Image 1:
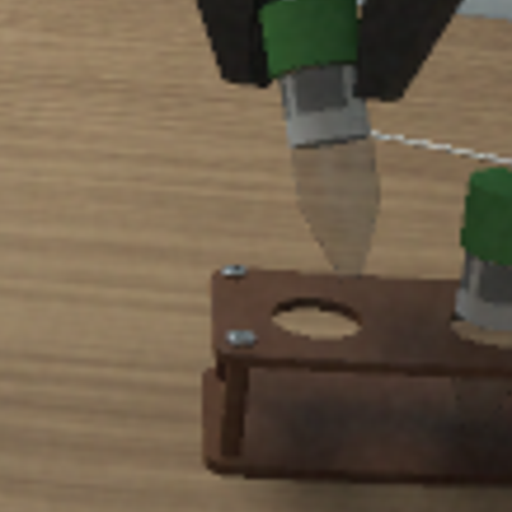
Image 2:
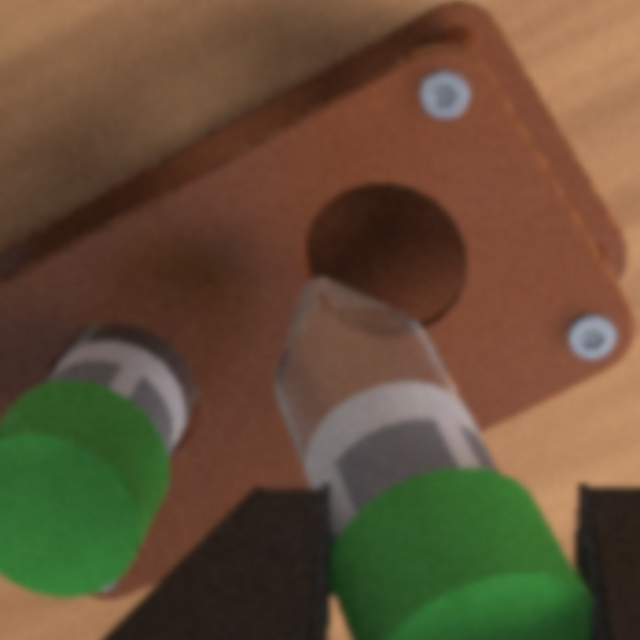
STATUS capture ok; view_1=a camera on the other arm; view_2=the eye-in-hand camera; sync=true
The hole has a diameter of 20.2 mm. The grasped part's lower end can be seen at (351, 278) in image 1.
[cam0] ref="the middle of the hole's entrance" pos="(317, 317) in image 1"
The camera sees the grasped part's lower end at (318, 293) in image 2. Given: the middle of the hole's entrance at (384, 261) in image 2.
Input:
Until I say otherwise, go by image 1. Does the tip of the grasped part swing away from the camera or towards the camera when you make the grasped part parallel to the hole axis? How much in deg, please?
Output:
away, 21°
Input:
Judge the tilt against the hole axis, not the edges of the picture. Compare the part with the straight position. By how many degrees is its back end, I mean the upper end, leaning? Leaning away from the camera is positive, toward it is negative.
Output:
+21°
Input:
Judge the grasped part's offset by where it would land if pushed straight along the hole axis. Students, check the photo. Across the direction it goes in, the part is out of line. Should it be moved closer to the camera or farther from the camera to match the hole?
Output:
Farther
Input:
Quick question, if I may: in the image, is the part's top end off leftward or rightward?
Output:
It is off 15° leftward.
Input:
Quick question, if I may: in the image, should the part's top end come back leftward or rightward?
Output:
It should come back 15° rightward.
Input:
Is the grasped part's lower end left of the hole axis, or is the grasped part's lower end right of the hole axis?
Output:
right
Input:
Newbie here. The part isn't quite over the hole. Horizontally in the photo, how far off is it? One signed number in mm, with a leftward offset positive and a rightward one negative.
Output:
-6.1 mm
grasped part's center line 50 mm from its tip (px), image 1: (315, 47)
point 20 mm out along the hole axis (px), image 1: (327, 231)
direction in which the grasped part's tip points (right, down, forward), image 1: [0.14, 0.99, -0.08]
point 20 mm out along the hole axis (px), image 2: (364, 323)
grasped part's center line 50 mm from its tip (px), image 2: (453, 587)
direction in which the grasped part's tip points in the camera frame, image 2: [-0.29, -0.37, 0.88]
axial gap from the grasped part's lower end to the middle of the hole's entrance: 10.7 mm
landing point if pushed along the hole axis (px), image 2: (331, 262)
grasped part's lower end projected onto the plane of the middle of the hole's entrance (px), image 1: (345, 324)
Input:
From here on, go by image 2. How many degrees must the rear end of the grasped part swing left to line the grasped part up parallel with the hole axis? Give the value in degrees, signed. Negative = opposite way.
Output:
25
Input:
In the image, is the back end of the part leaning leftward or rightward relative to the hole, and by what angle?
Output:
Rightward, 25°
